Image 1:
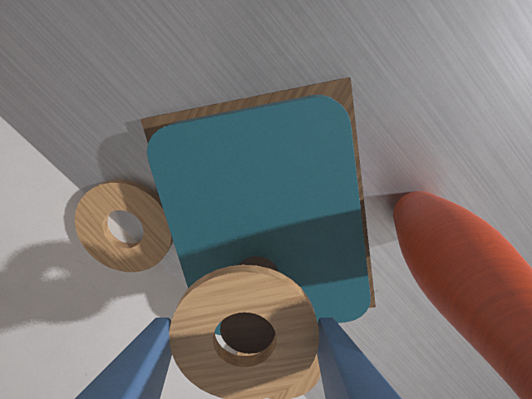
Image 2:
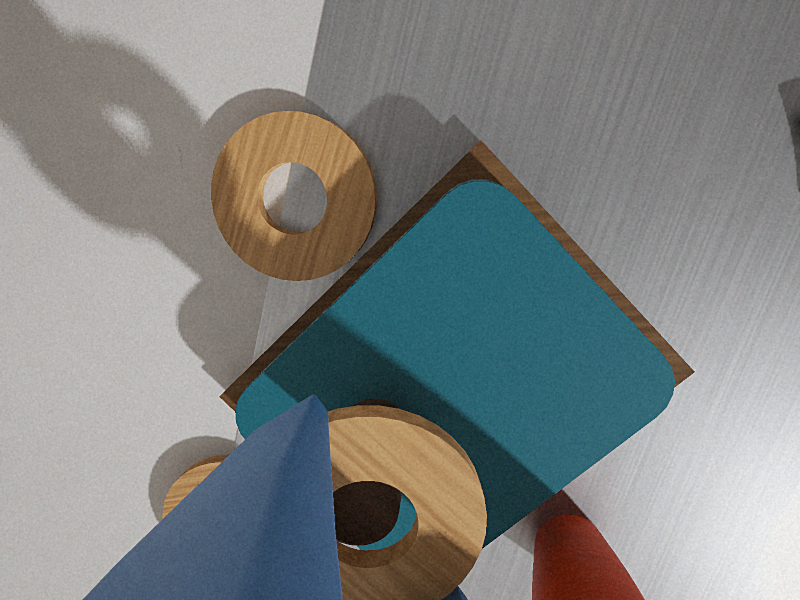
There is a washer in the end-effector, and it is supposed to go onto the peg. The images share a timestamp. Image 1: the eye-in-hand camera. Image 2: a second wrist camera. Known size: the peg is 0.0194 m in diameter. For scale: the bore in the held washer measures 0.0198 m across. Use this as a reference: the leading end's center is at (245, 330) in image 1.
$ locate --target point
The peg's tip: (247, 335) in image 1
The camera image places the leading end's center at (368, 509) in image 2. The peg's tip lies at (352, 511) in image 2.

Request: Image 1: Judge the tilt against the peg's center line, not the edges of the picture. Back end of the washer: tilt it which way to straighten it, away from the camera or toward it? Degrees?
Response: Away from the camera, 6°
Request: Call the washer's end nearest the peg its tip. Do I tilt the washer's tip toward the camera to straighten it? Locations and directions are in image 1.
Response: Yes.
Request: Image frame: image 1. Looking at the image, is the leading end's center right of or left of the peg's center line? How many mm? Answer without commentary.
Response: Left, 1 mm
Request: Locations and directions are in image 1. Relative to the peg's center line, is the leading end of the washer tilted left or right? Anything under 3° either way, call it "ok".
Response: Left
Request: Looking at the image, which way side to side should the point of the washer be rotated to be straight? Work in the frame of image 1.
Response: Right
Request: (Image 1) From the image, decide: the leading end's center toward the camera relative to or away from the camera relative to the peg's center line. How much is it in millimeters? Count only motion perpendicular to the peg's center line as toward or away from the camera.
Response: Toward, 5 mm
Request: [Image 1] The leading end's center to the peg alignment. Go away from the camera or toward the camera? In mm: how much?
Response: Away, 5 mm
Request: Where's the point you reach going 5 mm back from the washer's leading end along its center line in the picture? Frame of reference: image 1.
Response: (244, 340)
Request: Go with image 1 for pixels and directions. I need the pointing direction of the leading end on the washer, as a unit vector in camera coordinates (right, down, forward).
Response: [-0.02, -0.27, 0.96]
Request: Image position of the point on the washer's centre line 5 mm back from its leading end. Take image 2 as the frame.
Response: (367, 525)
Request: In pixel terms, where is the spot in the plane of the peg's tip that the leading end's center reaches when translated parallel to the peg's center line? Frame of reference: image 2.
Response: (370, 500)
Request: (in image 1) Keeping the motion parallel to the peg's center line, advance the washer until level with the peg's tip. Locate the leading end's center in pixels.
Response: (246, 323)
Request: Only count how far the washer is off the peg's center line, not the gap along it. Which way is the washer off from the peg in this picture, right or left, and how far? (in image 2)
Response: Right, 3 mm
